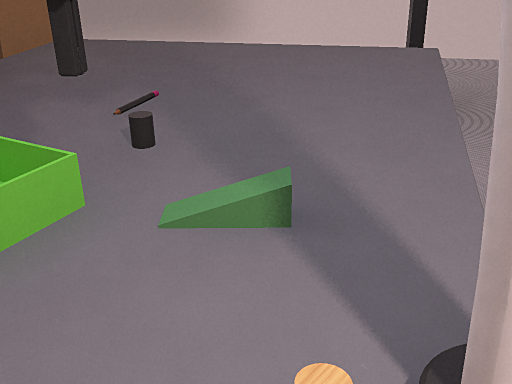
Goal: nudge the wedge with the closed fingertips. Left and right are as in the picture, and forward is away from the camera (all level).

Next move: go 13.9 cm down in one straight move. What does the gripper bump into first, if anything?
The table
